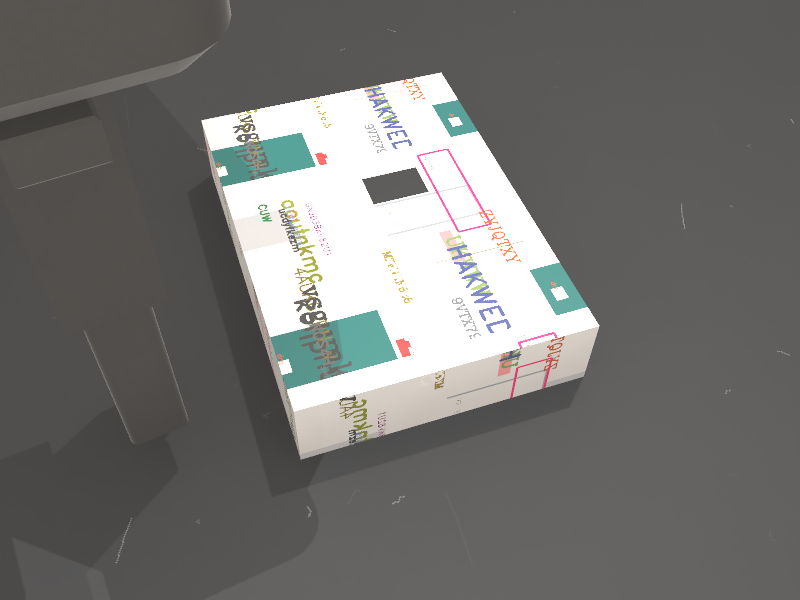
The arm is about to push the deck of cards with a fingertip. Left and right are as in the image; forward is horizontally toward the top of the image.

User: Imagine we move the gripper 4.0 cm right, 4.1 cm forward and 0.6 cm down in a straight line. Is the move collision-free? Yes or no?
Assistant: No
